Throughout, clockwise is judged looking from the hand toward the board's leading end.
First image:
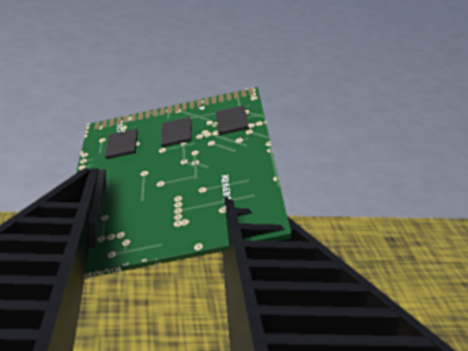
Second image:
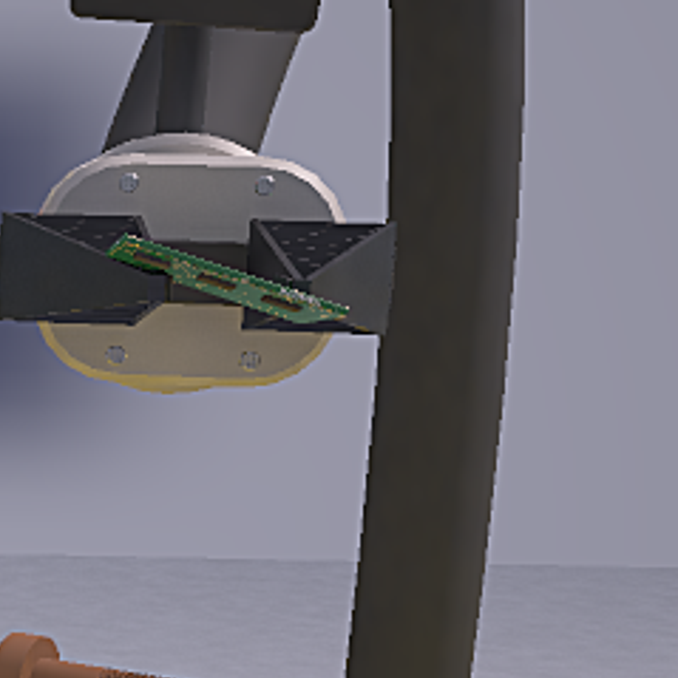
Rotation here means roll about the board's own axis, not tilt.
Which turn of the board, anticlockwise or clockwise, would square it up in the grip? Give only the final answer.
clockwise
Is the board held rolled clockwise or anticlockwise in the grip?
anticlockwise
